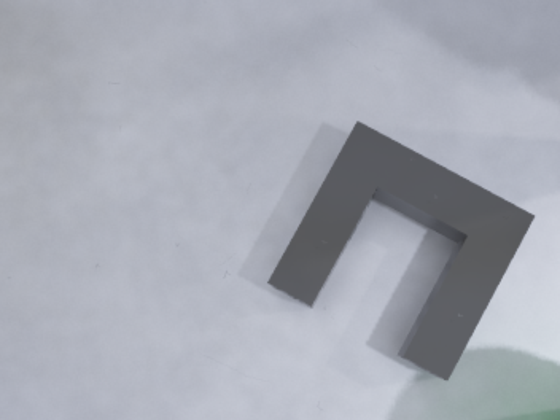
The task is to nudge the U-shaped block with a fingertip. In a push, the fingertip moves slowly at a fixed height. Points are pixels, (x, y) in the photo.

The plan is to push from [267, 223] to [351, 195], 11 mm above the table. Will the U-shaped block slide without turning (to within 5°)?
No
